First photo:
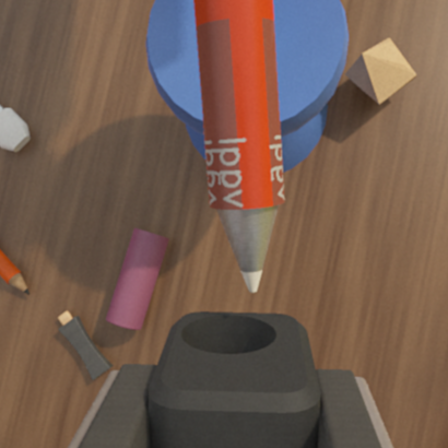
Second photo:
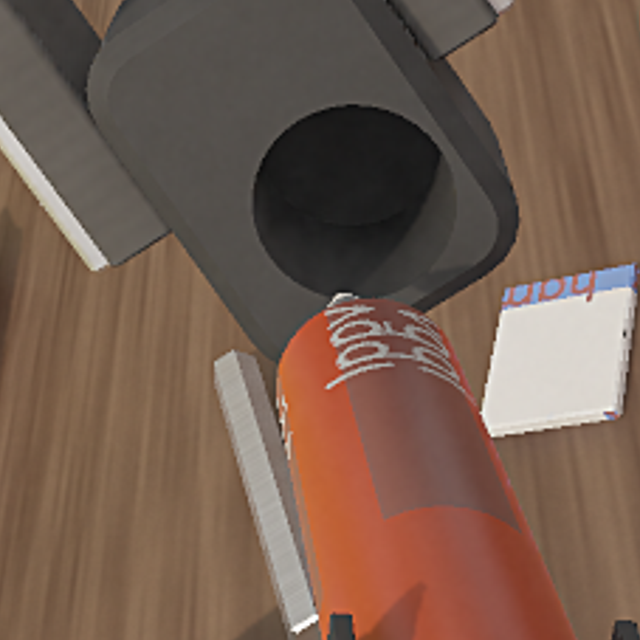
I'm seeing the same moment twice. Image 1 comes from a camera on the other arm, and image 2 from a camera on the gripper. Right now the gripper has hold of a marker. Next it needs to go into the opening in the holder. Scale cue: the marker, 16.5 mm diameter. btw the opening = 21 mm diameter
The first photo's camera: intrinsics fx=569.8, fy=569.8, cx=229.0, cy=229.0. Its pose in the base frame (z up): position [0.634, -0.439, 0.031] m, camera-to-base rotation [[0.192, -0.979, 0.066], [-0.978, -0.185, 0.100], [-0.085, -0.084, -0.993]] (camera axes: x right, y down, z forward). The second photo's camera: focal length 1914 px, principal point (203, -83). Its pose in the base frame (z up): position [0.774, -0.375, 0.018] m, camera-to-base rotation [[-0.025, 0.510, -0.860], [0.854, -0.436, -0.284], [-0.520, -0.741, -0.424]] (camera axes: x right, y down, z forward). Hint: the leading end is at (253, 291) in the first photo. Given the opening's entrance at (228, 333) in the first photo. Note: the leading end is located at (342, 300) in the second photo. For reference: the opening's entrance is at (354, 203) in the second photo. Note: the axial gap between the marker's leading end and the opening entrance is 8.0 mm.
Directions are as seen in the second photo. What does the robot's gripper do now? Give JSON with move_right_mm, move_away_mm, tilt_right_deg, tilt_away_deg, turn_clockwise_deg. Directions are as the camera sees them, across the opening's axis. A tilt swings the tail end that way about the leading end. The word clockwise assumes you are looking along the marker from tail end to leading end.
{"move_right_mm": 1.7, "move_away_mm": -7.3, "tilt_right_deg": -6, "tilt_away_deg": 0, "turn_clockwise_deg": 0}
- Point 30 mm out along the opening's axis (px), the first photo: (229, 199)
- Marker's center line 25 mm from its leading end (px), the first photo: (245, 181)
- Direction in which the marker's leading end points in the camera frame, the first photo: [0.07, 0.98, 0.17]
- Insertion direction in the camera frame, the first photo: [-0.01, 0.97, 0.23]
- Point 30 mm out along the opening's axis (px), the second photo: (361, 316)
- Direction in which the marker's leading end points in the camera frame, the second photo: [-0.04, -0.18, 0.98]
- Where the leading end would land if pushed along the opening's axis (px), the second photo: (341, 271)
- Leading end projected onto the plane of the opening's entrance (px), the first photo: (252, 324)
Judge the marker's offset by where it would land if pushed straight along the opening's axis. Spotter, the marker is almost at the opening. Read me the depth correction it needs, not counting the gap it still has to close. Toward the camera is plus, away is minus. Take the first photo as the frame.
+5 mm
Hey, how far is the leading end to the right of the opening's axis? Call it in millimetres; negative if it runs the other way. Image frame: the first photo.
5
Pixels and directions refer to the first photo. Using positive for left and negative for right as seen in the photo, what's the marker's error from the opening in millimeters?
-5 mm
